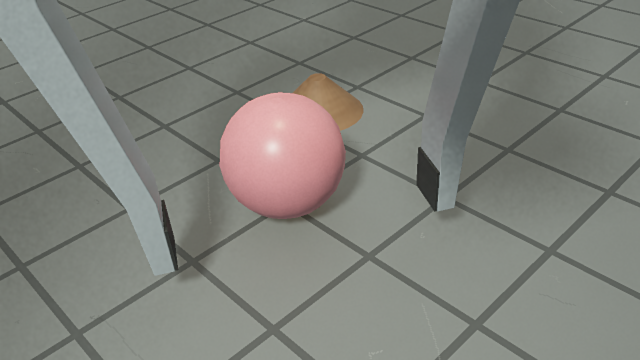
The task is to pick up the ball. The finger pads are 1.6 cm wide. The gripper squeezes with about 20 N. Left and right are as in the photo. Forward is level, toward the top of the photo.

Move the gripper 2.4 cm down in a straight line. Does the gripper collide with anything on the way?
Yes
